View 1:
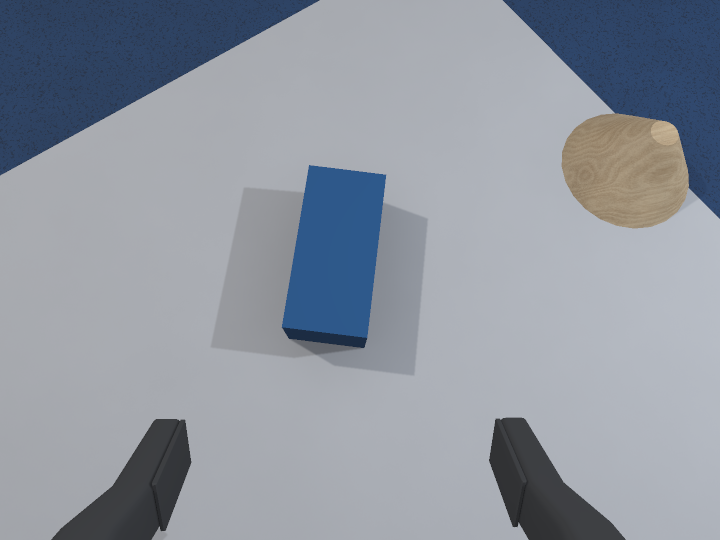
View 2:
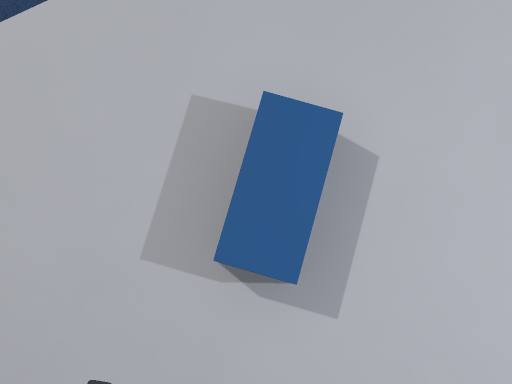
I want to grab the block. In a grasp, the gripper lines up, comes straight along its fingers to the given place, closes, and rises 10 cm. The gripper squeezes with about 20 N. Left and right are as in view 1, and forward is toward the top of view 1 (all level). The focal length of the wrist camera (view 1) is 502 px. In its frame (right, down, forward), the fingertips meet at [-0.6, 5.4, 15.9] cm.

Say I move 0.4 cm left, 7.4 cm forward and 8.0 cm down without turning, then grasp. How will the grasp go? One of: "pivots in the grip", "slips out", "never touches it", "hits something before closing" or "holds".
slips out

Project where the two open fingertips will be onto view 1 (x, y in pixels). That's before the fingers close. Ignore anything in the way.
[241, 282] and [429, 283]

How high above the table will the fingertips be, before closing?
4.1 cm

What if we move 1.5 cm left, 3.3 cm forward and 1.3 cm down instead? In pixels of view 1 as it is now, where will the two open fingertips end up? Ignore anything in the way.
[167, 341] and [434, 341]

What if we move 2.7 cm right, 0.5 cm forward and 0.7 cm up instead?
[274, 425] and [584, 423]

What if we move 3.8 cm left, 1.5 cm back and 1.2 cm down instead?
[75, 489] and [370, 487]

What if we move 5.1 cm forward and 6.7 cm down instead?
[241, 321] and [443, 321]

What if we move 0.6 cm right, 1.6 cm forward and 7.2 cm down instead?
[250, 399] and [457, 398]

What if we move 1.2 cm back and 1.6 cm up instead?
[167, 487] and [511, 484]
